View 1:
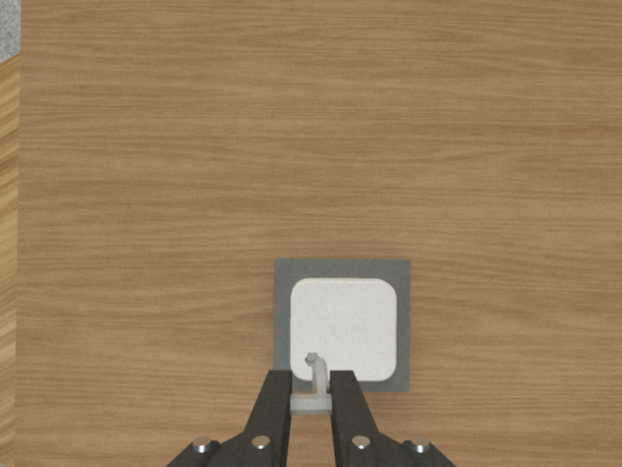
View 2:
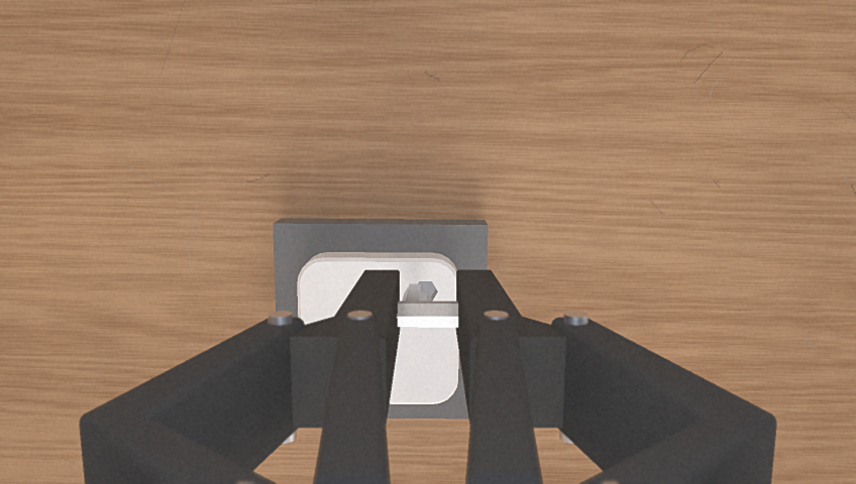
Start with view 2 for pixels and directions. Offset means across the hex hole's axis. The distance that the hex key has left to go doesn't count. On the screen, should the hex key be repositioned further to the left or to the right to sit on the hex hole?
It should be repositioned further to the right.
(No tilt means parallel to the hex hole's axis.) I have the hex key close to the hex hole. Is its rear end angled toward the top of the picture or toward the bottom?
Top
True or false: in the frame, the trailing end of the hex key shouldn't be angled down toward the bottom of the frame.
False
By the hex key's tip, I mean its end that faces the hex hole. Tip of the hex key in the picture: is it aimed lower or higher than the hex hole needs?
lower
